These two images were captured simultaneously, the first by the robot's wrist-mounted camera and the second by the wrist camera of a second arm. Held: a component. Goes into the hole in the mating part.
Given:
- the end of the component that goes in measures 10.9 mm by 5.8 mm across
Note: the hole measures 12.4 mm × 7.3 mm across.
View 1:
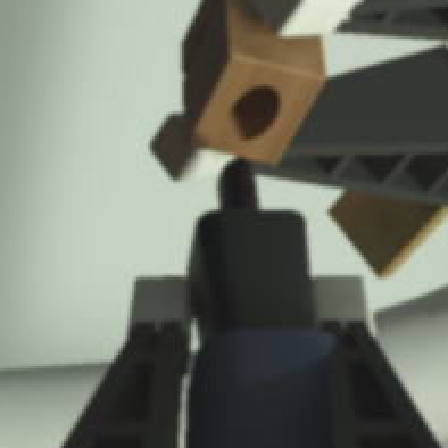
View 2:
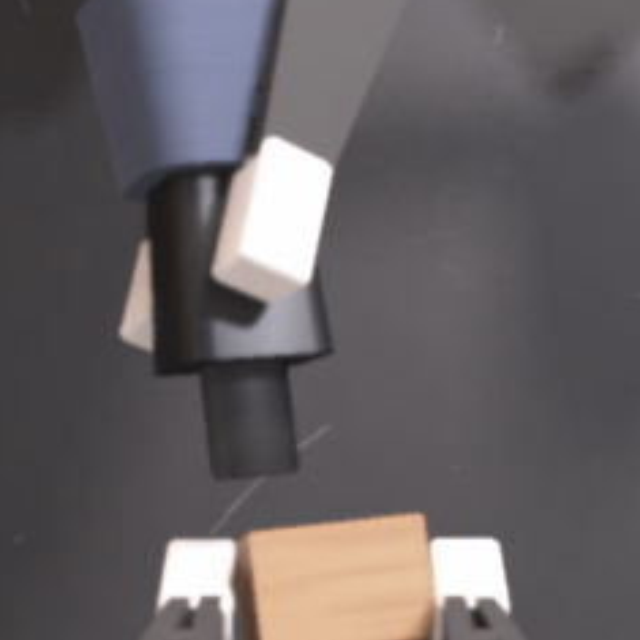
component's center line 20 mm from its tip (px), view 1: [250, 287]
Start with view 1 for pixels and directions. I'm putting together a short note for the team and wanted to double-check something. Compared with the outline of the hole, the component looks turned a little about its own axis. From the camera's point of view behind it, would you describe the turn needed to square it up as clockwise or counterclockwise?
Clockwise
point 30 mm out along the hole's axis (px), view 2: [294, 276]
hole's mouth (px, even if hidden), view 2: [325, 527]
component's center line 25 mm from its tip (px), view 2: [231, 263]
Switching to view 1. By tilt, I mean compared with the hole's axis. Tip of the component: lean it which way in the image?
Right
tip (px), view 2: [256, 476]
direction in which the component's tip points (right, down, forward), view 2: [0.11, 0.99, 0.07]
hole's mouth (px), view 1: [253, 114]
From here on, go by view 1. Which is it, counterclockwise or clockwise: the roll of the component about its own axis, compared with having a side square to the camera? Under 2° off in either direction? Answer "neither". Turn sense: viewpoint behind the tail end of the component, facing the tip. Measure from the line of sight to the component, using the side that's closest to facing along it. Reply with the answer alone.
clockwise
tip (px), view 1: [235, 179]
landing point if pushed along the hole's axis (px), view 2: [263, 534]
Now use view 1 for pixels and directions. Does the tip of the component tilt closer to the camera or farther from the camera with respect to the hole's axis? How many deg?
1° closer
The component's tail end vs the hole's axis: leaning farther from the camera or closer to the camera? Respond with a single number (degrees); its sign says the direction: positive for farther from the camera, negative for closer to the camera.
1
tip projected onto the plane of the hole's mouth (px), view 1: [233, 145]
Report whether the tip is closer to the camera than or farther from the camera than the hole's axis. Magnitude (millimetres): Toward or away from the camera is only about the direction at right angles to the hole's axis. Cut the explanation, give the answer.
7 mm farther
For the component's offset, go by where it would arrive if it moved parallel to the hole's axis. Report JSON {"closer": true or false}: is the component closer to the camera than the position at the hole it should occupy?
{"closer": false}
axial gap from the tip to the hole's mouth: 7 mm
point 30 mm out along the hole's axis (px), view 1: [265, 274]
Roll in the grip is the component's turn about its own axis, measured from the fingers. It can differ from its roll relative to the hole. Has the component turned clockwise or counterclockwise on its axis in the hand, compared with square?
clockwise
